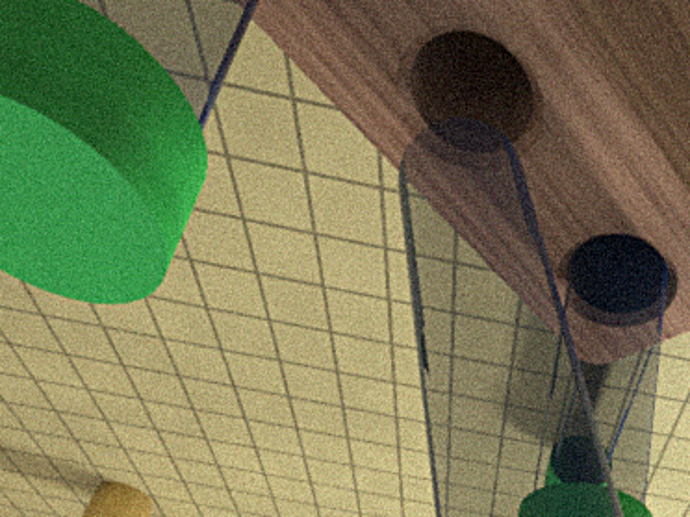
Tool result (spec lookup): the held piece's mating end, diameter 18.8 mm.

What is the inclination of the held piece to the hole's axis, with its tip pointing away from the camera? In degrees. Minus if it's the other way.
17
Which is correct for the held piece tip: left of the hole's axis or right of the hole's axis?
Right
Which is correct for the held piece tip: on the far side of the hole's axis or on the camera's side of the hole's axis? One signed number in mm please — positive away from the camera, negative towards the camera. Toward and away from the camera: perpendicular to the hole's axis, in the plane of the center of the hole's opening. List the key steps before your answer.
Tip at x=461, y=181, hole at x=469, y=103
Gap along the axis ≈ 14.0 mm
Pushed straight in, it lands at x=476, y=118
Its miss has a component of 11.6 px away from the camera
Scale that way ≈ 5.87 px/mm
Offset = 11.6 / 5.87 = 2.0 mm
Answer: 2.0
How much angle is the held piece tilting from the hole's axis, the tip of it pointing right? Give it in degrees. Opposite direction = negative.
-12
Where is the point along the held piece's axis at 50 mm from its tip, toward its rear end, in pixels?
x=504, y=397
